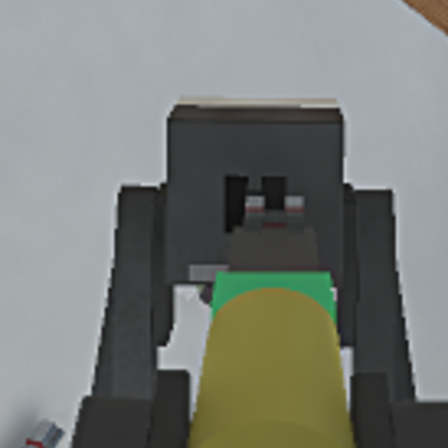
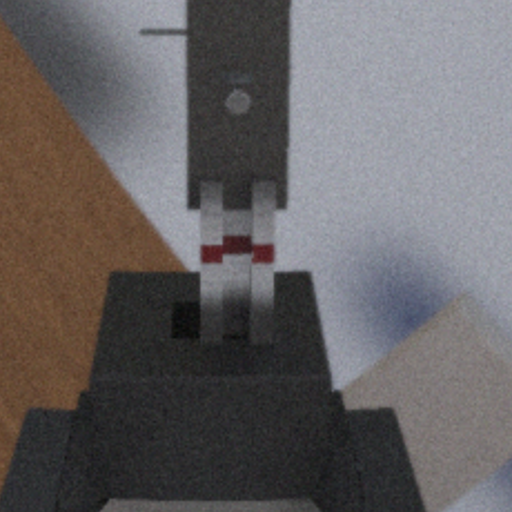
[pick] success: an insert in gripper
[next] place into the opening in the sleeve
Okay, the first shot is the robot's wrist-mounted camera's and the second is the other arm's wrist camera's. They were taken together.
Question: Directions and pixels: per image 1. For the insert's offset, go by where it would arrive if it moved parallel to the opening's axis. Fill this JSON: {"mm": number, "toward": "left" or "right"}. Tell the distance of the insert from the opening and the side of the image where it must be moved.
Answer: {"mm": 2.0, "toward": "left"}
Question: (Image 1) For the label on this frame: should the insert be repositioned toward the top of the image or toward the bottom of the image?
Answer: Top
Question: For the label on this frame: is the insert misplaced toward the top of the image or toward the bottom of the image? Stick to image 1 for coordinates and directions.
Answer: Bottom
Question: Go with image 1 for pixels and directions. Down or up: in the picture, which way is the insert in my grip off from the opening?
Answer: down
